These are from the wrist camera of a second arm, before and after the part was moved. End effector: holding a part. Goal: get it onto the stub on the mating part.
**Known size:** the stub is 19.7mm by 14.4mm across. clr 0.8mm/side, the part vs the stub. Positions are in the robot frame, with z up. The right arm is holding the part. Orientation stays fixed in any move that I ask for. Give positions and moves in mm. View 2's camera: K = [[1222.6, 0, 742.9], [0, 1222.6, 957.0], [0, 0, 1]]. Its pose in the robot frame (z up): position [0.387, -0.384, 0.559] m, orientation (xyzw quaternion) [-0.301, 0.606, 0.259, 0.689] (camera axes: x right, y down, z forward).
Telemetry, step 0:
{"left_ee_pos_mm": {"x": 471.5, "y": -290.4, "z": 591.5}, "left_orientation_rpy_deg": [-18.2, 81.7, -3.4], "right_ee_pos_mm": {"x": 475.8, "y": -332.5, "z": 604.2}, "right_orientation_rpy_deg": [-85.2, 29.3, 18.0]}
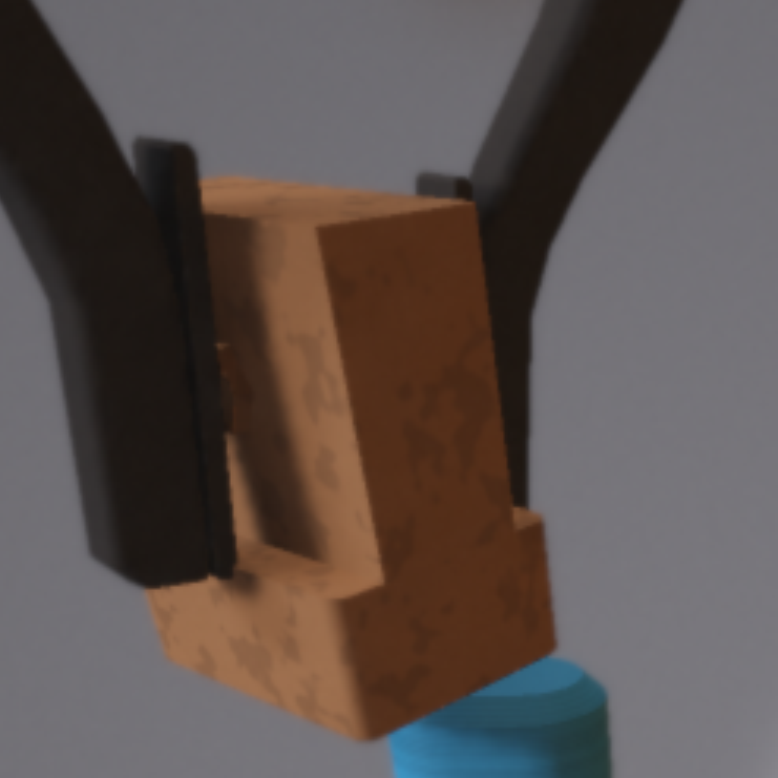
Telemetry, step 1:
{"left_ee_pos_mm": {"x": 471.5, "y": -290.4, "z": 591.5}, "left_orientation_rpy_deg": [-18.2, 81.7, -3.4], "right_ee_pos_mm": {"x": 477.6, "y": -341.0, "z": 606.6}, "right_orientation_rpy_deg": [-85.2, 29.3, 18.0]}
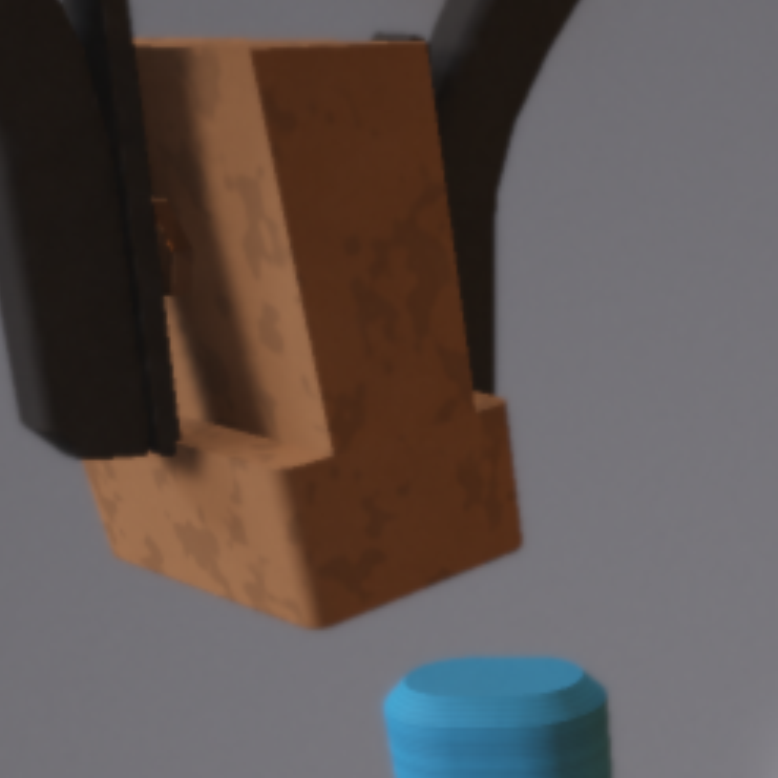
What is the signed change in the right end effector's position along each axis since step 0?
{"x": 1.8, "y": -8.5, "z": 2.4}

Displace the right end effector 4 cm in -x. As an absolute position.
{"x": 437.6, "y": -341.0, "z": 606.6}

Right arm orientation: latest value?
[-85.2, 29.3, 18.0]
